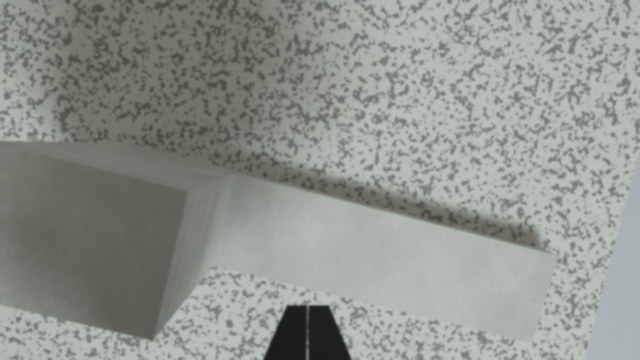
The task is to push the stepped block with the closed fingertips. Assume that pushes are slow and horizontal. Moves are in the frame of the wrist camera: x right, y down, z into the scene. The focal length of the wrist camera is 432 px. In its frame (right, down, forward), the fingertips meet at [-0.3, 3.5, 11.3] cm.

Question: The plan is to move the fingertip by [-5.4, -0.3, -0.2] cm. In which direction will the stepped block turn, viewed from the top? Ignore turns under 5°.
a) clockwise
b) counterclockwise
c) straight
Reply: a

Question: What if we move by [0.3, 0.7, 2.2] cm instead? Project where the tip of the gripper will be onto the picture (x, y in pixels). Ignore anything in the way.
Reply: [318, 313]
